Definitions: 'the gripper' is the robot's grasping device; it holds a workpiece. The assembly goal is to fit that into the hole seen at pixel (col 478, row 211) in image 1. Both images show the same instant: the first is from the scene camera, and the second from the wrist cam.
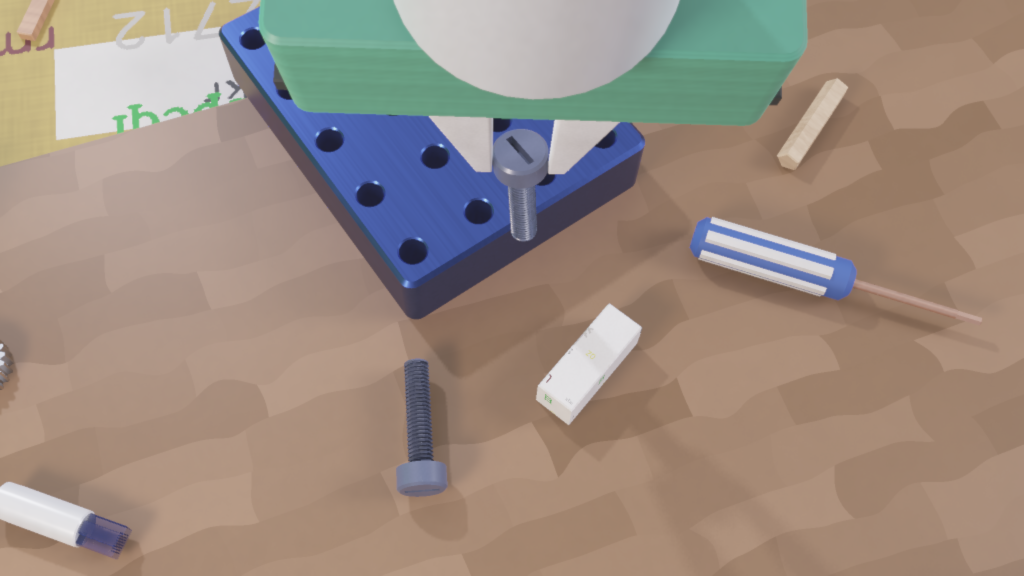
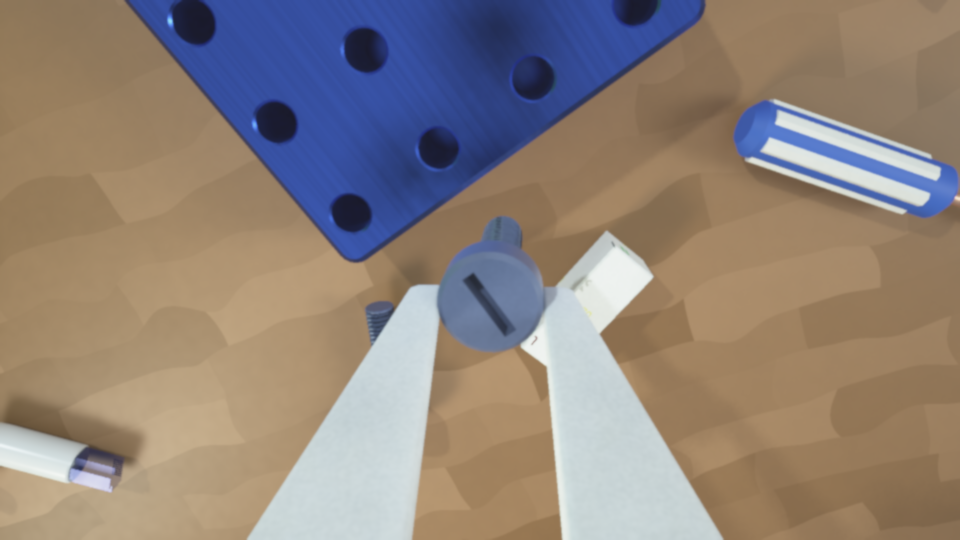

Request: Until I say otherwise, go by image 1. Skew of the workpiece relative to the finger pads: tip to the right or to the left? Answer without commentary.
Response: right

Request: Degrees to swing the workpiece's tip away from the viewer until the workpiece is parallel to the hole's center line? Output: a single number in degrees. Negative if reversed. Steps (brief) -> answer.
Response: Tip at (523, 230)
50 mm back along its center line: (520, 152)
If it were straight, that would be at (528, 159)
The difference has a component of 6.8 px away from the viewer
At about 2.55 px/mm, that's 6.8 / 2.55 = 2.7 mm
Its tail end leans asin(2.7 / 50) = 3° that way, so its tip points toward the viewer
Final answer: +3

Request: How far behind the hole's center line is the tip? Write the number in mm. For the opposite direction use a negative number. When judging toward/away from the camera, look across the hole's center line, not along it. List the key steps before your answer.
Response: Tip at (523, 230), hole at (478, 211)
Gap along the axis ≈ 18.3 mm
Pushed straight in, it lands at (522, 253)
Its miss has a component of 40.7 px toward the viewer
Scale that way ≈ 2.24 px/mm
Offset = 40.7 / 2.24 = 18.2 mm
Final answer: -18.2

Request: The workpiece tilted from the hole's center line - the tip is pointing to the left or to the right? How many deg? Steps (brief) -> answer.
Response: Tip at (523, 230)
50 mm back along its center line: (520, 152)
If it were straight, that would be at (528, 159)
The difference has a component of 8.7 px to the left
At about 2.99 px/mm, that's 8.7 / 2.99 = 2.9 mm
Its tail end leans asin(2.9 / 50) = 3° that way, so its tip points to the right
Final answer: right, 3 deg

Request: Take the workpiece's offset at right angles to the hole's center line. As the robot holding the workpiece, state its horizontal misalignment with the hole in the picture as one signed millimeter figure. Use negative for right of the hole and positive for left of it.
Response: -17.7 mm

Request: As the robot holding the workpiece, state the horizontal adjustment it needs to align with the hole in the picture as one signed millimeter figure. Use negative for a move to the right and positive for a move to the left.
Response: +17.7 mm

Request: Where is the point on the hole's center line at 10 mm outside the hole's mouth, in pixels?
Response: (478, 198)

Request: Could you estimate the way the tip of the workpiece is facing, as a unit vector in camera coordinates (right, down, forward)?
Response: [0.03, 0.47, 0.88]

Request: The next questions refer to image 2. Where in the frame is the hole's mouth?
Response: (438, 149)

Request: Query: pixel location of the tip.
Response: (503, 234)

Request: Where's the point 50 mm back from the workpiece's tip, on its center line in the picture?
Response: (490, 302)

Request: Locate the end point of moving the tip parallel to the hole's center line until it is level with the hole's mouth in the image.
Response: (502, 215)
